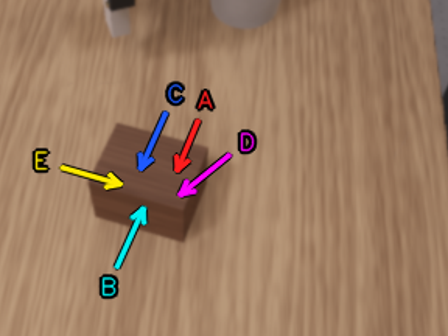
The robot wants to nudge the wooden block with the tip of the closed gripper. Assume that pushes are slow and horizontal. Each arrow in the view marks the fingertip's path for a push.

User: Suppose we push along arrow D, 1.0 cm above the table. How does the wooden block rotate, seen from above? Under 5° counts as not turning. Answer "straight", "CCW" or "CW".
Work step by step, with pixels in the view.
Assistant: The push goes from (228, 155) to (180, 194).
In the view, it goes mostly left.
The center of mass is at (150, 182). Projected to the push's height, it's at (151, 192).
The push's line passes below the center of mass.
Pushing left, below the center of mass, turns it clockwise.
Answer: CW
